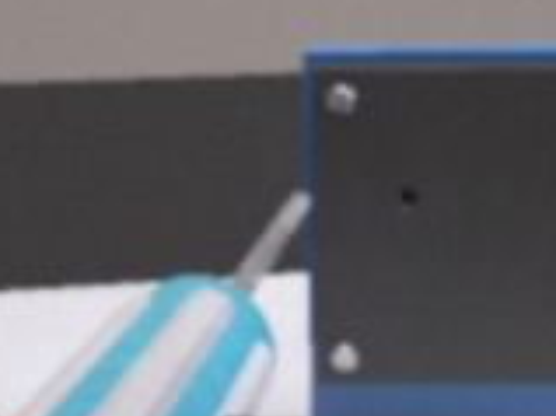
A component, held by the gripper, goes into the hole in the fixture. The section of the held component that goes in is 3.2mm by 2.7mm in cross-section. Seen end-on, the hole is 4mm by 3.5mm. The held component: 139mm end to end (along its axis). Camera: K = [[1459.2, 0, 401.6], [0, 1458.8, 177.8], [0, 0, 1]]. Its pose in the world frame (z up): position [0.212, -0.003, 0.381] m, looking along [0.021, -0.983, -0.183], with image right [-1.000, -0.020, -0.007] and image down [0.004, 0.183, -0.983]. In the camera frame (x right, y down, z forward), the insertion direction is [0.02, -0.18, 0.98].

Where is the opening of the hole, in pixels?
[407, 197]

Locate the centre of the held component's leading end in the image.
[300, 201]

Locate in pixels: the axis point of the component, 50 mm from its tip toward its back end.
[253, 271]

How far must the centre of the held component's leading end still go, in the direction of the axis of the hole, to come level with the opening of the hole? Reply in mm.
Can't tell exactly from nearly end-on: probably 16 to 45 mm. A side view would settle it.

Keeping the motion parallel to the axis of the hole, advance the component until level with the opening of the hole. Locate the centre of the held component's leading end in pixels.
[319, 157]

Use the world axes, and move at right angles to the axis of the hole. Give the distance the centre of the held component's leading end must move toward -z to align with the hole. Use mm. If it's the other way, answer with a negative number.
7.6

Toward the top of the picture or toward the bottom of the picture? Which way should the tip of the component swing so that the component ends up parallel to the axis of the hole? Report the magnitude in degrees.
Up, 1.2°

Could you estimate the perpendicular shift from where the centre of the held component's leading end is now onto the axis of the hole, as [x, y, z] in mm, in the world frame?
[-16.4, 0.0, -7.6]

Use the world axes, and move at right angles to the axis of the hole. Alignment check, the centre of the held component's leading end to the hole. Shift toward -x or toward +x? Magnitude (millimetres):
-x, 16.4 mm

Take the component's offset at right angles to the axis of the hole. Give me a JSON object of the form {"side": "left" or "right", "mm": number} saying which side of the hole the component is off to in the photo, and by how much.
{"side": "left", "mm": 16.5}

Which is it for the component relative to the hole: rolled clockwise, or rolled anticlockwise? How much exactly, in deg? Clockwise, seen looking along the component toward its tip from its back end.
Hard to tell from this view: probably between 10.0° clockwise and 40.0° anticlockwise. A closer look or another angle would help.

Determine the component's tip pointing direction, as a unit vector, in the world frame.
[-0.03, -1.00, -0.02]

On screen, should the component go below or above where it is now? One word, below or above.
below

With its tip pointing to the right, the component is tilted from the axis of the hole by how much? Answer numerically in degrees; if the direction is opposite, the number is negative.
1.8

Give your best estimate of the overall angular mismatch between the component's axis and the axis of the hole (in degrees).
2.2°
